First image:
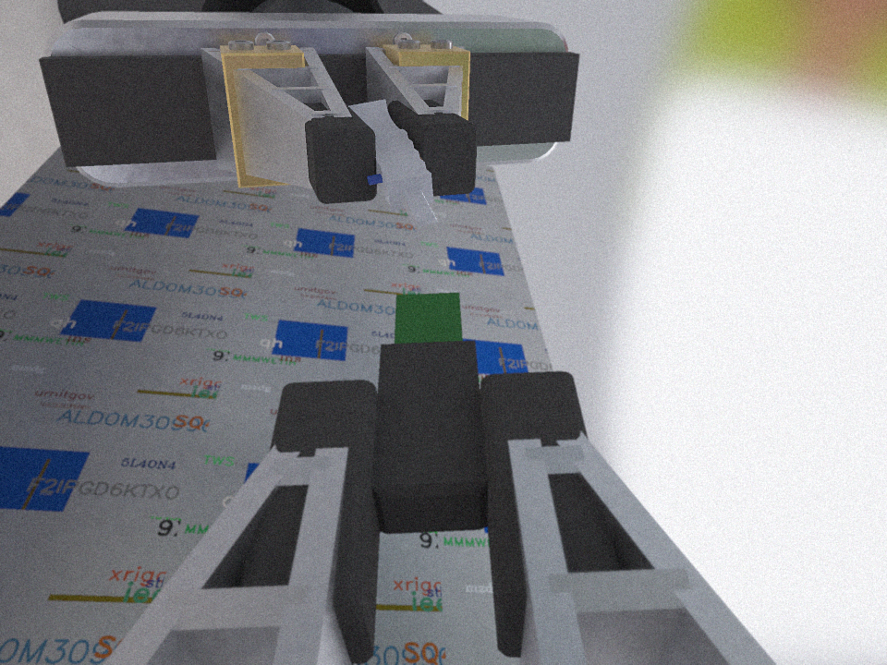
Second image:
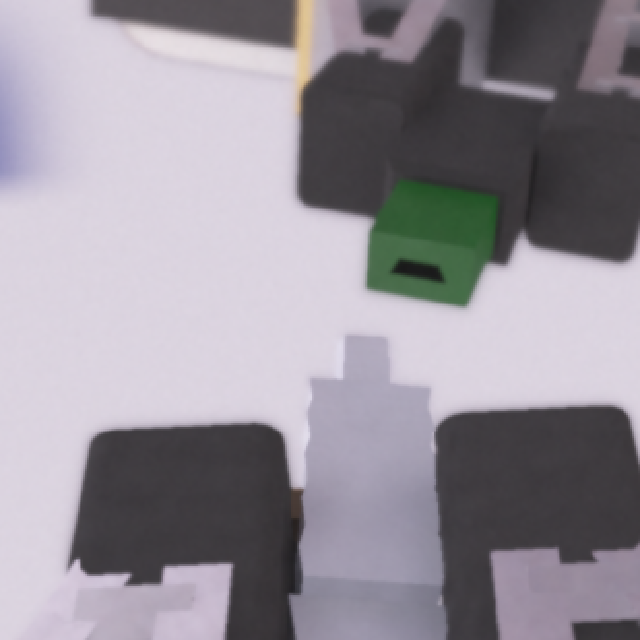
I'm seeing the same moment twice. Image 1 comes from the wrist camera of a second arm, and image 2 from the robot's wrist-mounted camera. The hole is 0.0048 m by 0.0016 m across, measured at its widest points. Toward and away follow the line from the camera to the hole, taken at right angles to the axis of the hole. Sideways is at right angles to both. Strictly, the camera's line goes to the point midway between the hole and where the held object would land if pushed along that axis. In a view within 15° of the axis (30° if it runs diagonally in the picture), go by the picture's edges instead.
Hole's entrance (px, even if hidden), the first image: [428, 308]
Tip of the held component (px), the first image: [426, 222]
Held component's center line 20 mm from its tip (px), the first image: [396, 164]
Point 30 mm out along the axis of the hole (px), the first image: [427, 198]
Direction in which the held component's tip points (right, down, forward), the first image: [0.29, 0.64, -0.71]
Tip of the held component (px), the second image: [365, 341]
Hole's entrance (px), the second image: [418, 270]
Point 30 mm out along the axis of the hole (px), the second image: [308, 480]
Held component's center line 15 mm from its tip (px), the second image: [366, 469]
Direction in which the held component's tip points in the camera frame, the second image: [-0.02, -0.49, 0.87]
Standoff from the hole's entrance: 17.5 mm
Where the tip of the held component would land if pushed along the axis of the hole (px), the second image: [422, 235]
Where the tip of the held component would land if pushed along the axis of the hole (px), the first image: [427, 291]

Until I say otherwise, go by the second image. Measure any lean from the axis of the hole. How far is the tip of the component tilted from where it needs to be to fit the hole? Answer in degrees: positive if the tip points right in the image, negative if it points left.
-14.3°

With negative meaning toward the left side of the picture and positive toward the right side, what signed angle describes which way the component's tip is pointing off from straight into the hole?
-14.3°

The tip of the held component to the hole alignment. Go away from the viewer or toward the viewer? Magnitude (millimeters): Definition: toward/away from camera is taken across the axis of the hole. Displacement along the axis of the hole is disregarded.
Away, 3.0 mm

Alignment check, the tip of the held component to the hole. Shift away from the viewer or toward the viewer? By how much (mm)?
Away, 3.0 mm

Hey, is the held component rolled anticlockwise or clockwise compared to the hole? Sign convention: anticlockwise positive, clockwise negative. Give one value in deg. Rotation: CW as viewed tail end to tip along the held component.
-1.8
